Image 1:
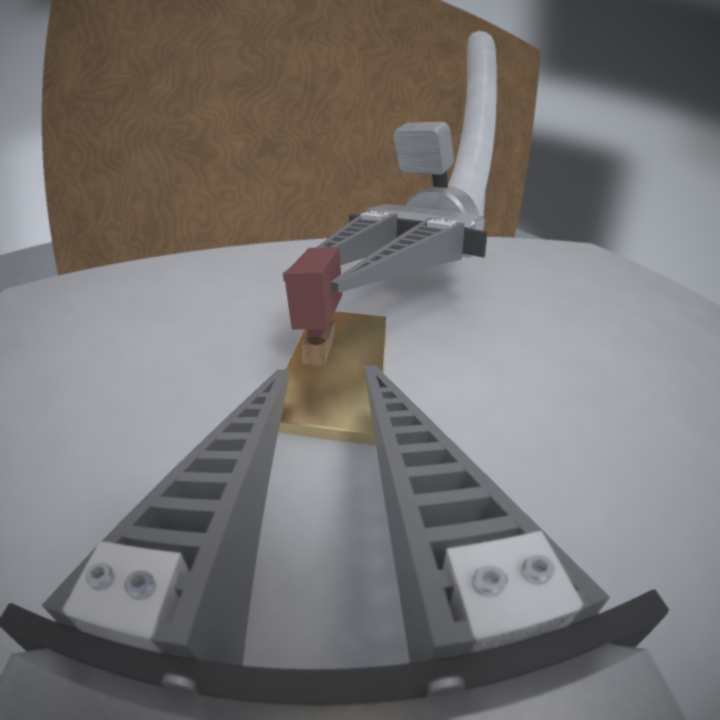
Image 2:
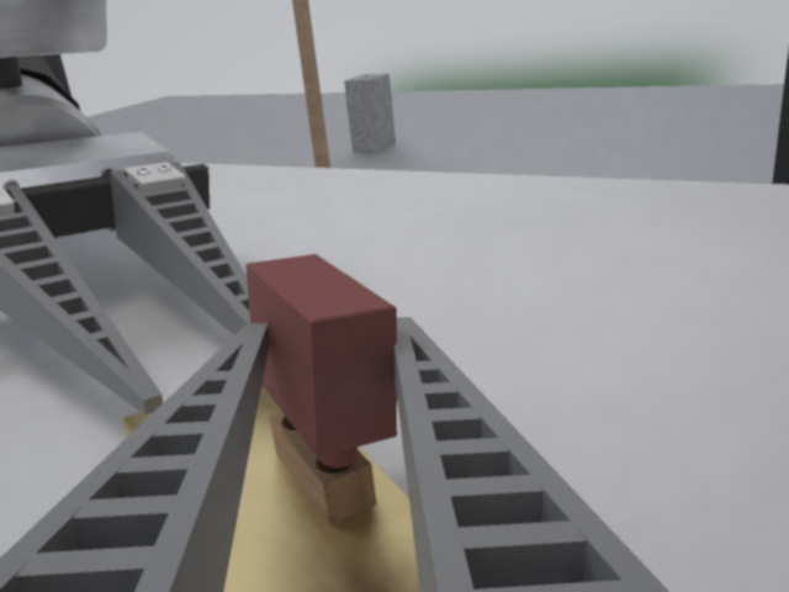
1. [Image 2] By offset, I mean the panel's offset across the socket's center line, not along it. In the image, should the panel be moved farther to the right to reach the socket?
No
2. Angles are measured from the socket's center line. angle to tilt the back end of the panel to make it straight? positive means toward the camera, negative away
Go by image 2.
+4°
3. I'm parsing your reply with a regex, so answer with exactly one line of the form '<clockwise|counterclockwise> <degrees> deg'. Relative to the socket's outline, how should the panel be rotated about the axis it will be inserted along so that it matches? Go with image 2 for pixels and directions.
counterclockwise 3 deg
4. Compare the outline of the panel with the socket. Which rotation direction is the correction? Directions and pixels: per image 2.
Counterclockwise
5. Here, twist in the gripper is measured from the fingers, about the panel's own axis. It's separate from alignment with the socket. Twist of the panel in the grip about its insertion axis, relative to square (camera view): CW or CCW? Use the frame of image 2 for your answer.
CCW
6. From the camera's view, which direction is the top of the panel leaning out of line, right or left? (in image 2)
Right
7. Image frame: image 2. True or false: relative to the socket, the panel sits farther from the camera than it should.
False
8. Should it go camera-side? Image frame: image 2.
No.
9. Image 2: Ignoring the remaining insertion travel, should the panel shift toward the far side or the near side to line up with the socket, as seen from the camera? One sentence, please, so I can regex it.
It should shift toward the far side.
